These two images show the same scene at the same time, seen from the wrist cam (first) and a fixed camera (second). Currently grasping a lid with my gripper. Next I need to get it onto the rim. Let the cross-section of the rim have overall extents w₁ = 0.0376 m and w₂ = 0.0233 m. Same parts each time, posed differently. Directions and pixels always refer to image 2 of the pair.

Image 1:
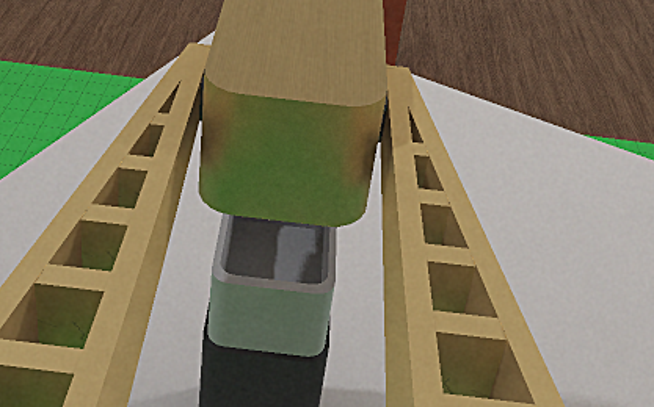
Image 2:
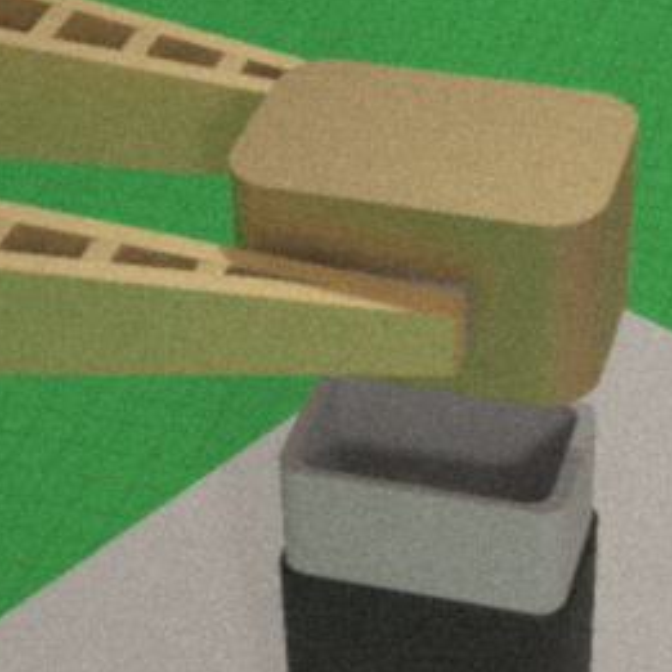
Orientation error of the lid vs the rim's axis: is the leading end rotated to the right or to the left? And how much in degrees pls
0°

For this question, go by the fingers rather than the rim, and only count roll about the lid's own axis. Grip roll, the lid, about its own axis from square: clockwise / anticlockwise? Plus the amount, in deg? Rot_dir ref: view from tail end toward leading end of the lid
0°

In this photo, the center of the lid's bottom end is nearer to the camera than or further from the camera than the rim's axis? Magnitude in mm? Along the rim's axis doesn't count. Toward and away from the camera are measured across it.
0.0 mm

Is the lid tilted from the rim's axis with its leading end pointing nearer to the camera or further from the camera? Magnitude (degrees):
0°
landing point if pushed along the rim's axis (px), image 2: (439, 435)

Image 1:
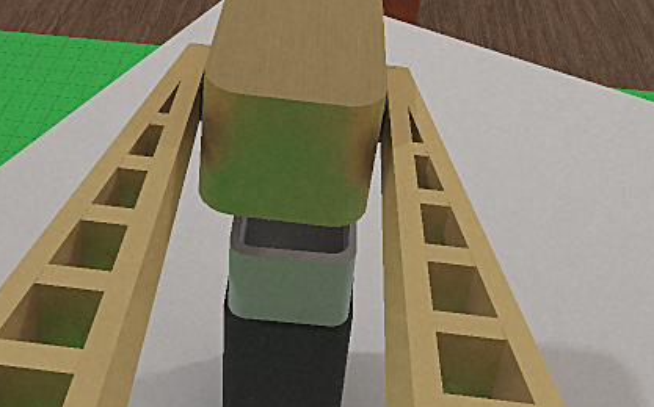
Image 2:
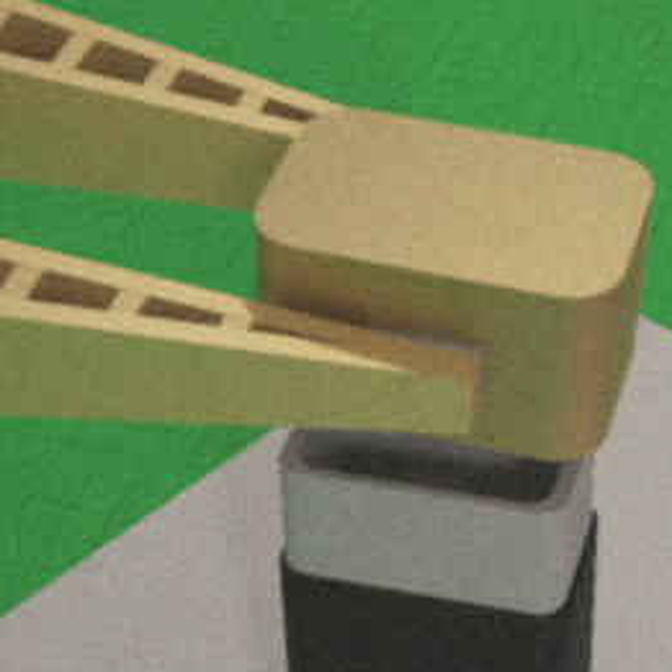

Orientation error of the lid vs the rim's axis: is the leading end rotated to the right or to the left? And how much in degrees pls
2° left

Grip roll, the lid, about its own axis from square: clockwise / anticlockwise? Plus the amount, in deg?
0°

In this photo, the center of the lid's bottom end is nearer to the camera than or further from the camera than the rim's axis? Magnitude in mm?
2.2 mm further

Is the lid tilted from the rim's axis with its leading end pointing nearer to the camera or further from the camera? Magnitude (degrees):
3° further
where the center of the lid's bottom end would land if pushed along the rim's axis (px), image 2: (449, 424)

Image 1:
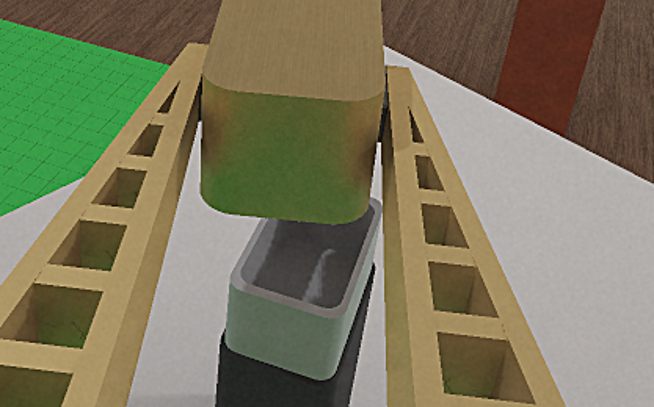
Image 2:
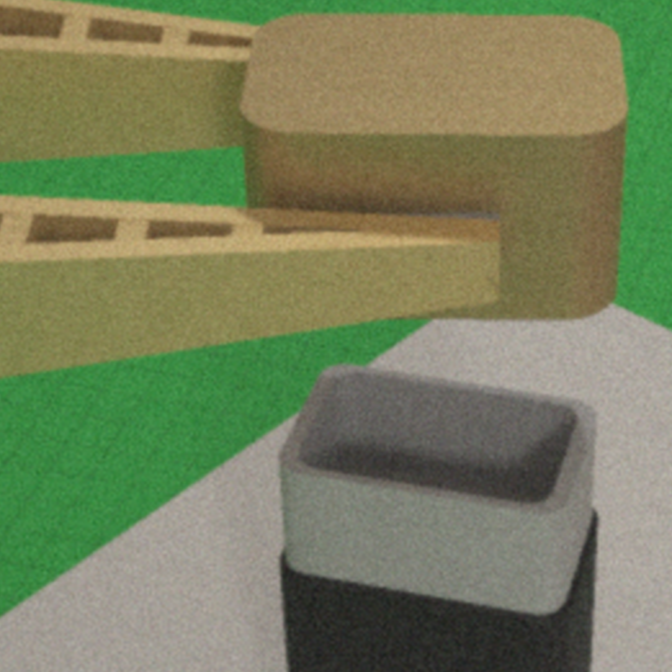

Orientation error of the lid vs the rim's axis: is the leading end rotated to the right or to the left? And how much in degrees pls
1° left

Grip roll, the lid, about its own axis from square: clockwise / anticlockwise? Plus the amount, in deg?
0°

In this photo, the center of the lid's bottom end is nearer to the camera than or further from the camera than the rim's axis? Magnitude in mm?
6.6 mm further

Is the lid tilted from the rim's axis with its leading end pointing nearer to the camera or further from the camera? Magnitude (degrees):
2° nearer
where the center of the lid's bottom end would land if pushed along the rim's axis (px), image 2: (437, 403)

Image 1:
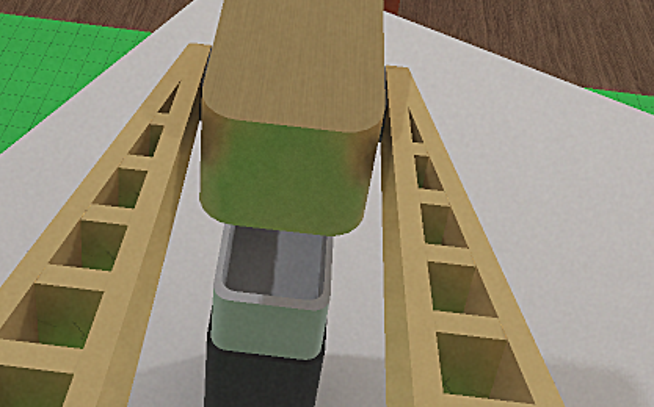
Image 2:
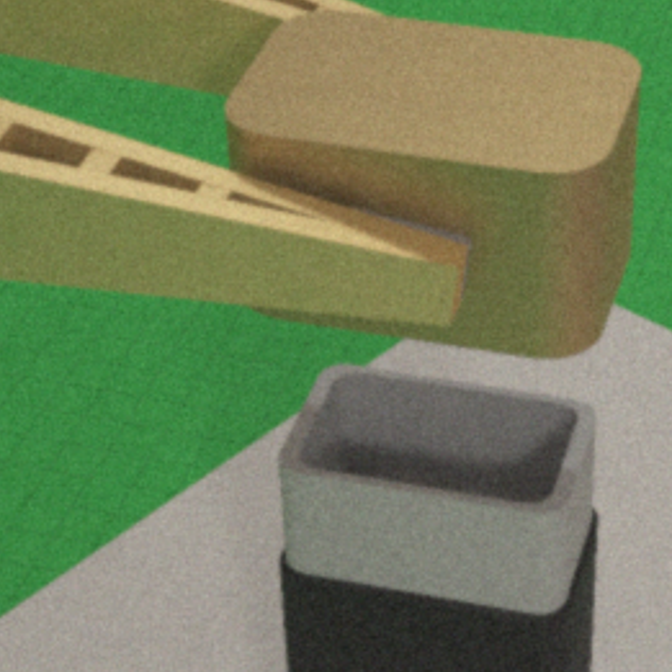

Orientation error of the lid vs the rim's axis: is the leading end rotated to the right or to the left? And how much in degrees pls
0°

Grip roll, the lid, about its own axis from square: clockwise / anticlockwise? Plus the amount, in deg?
0°

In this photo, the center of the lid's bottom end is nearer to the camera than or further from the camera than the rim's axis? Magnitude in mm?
0.0 mm

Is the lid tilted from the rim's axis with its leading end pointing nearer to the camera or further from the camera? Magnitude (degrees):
0°
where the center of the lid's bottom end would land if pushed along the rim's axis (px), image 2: (439, 435)
